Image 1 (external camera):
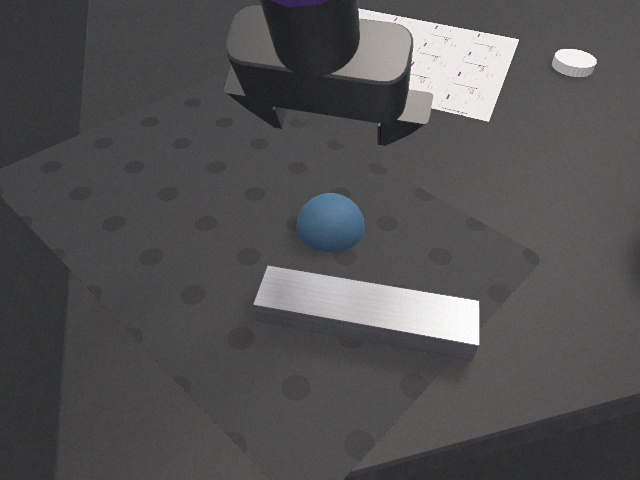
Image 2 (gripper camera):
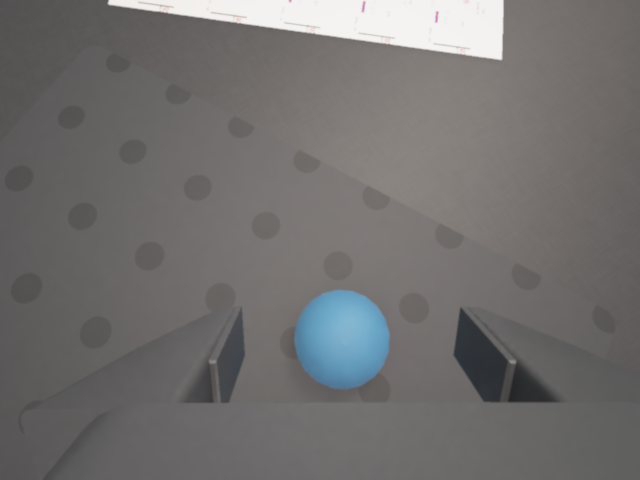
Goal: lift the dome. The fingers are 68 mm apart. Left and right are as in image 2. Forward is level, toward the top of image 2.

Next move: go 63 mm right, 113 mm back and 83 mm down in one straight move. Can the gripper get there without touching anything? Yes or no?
No
